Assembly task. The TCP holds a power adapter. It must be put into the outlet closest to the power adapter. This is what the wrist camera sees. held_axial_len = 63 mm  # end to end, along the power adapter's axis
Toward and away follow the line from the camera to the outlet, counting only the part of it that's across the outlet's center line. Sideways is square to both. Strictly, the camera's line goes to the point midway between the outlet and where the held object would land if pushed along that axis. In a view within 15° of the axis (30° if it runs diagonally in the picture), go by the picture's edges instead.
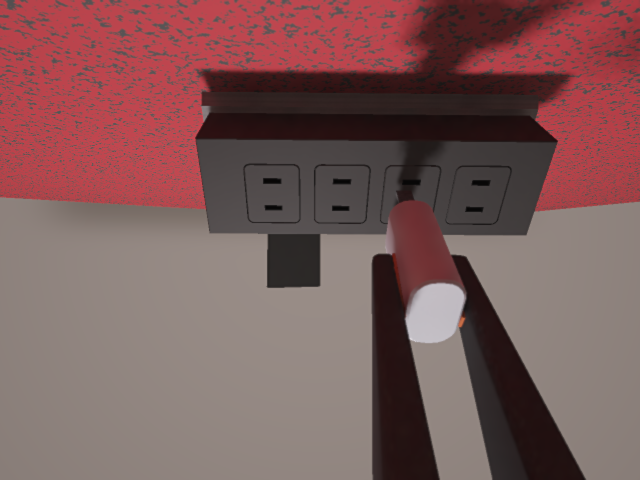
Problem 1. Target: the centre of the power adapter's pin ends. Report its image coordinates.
(401, 205)
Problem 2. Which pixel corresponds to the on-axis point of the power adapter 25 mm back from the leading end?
(411, 240)
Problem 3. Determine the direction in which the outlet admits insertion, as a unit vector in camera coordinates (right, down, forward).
[0.00, -0.56, 0.83]
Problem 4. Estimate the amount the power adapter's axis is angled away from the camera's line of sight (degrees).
32.8
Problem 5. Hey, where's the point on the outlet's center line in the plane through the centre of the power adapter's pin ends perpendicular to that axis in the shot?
(410, 197)
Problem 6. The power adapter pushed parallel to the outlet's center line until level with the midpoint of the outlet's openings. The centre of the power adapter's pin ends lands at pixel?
(400, 202)
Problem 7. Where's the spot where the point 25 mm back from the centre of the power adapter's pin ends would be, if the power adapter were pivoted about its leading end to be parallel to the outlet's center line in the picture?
(411, 240)
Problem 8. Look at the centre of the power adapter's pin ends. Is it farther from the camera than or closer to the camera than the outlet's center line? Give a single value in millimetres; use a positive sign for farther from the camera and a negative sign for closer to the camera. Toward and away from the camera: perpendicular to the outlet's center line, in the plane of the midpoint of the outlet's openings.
2
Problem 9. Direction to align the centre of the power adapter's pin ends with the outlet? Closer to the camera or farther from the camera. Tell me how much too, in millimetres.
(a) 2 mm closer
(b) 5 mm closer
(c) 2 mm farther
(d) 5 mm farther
a
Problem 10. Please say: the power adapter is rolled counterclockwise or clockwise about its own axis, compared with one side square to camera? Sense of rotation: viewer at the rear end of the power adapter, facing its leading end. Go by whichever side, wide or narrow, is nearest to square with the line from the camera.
Clockwise
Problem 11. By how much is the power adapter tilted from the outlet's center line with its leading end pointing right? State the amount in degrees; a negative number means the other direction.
0.0
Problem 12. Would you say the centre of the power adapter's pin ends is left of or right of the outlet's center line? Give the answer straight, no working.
Left
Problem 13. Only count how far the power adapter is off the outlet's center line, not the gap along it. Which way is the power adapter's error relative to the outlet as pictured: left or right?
Left
